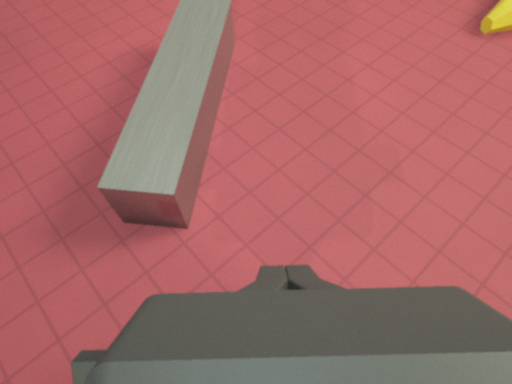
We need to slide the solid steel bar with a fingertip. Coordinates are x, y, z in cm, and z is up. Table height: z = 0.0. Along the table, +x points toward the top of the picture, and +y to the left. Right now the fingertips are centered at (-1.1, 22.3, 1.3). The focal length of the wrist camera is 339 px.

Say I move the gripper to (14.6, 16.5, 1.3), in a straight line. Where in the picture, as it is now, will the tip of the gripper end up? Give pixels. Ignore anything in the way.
(362, 46)

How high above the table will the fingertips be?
1.3 cm

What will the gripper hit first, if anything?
Nothing
